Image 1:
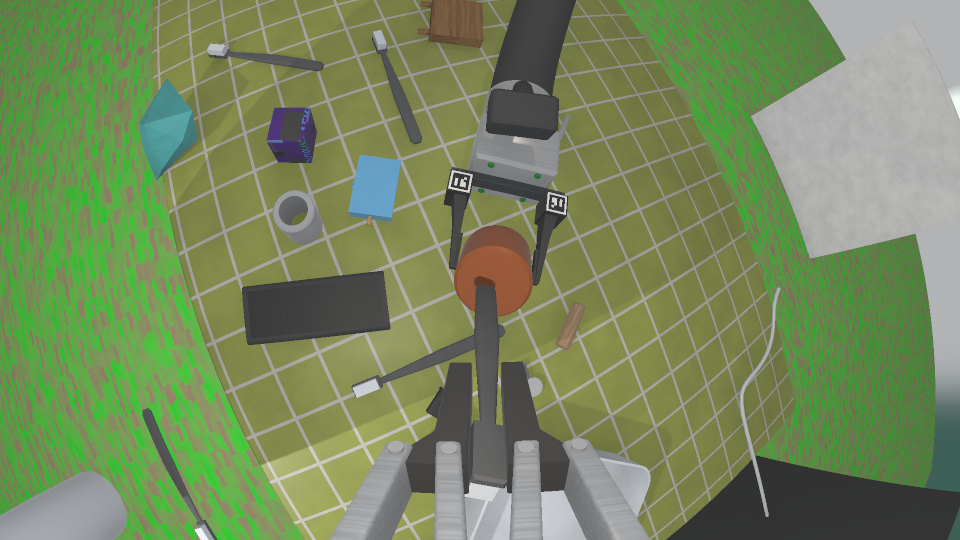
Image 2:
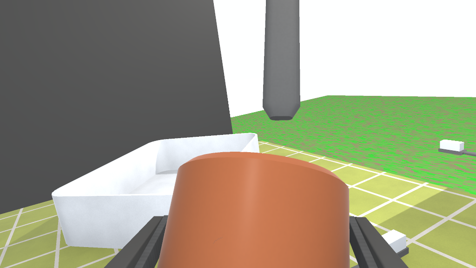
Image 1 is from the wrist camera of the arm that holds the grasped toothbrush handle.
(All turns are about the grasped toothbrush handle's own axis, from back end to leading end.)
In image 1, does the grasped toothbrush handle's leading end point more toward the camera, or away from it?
away
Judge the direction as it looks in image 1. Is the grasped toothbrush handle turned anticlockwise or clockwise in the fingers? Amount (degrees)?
17.7° clockwise
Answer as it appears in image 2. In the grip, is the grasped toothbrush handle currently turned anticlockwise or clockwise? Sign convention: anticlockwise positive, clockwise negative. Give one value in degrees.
17.7
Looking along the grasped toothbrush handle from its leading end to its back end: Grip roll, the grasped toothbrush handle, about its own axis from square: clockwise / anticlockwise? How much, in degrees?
17.7° anticlockwise
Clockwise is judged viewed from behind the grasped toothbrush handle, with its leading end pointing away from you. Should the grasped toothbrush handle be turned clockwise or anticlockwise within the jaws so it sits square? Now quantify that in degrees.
17.7° anticlockwise
